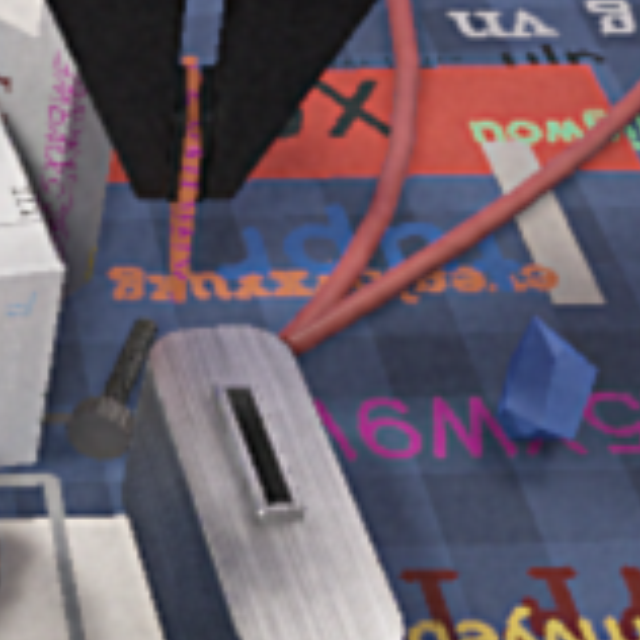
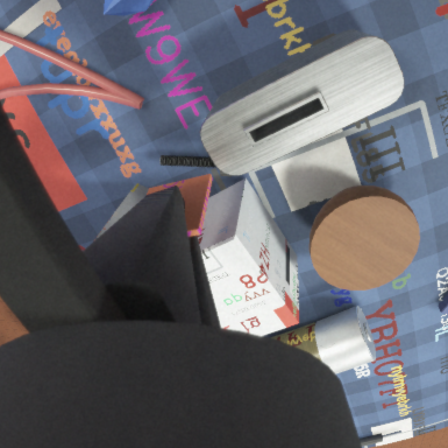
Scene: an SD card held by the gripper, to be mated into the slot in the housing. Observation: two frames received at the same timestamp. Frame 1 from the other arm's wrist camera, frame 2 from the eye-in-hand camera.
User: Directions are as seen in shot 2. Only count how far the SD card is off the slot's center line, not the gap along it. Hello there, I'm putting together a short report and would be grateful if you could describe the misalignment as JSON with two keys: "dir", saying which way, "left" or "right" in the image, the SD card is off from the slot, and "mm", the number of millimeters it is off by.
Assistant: {"dir": "left", "mm": 29}

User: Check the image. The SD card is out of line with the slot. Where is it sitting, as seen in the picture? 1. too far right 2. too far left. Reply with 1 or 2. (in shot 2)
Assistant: 2

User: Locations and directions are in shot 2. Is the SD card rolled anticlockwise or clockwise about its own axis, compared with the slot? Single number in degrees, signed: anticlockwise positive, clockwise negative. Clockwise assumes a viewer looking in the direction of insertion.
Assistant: -13

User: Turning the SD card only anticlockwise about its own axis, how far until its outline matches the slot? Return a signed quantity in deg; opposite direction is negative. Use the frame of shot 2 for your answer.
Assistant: 13

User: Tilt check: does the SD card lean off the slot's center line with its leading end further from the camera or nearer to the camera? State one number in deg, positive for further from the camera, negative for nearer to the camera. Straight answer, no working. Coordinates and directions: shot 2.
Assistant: -3

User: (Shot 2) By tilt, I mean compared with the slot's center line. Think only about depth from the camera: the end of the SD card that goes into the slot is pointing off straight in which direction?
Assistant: Toward the camera

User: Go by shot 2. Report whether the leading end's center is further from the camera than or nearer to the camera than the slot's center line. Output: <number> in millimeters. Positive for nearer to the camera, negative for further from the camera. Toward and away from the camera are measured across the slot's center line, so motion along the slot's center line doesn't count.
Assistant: -33

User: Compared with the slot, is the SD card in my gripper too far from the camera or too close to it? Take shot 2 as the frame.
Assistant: It's too far from the camera.
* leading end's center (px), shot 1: (176,254)
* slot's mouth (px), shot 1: (258,443)
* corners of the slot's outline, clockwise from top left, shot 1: (223,387), (249,385), (295,503), (267,505)
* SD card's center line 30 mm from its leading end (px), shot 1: (190,111)
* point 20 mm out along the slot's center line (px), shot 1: (284,350)
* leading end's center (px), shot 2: (180,183)
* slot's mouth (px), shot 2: (286,120)
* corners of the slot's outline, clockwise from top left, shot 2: (248,131), (318,97), (324,109), (254,142)
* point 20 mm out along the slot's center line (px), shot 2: (288,140)
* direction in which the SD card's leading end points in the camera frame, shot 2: [0.17, -0.48, 0.86]
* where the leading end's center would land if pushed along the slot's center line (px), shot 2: (181,180)
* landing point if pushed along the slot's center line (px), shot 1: (174,266)

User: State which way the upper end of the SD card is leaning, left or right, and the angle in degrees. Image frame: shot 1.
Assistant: Left, 5 degrees

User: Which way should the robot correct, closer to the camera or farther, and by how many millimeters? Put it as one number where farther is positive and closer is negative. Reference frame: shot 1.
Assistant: -39 mm

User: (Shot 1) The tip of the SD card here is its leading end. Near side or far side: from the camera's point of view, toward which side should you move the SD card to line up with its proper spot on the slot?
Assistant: Near side
